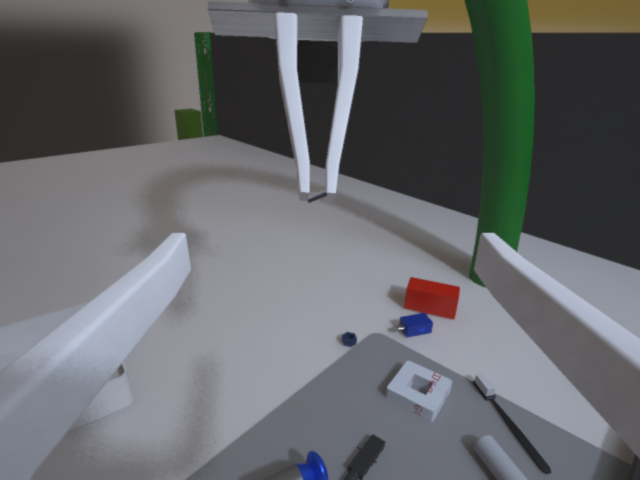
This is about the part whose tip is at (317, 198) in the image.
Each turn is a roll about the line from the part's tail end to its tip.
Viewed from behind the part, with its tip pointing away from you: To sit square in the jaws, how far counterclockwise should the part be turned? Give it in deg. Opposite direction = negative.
23
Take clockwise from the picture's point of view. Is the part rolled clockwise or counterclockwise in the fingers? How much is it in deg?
counterclockwise, 23°
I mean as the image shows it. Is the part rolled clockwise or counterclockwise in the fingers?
counterclockwise
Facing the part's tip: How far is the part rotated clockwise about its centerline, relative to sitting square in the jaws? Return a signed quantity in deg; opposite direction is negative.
-23
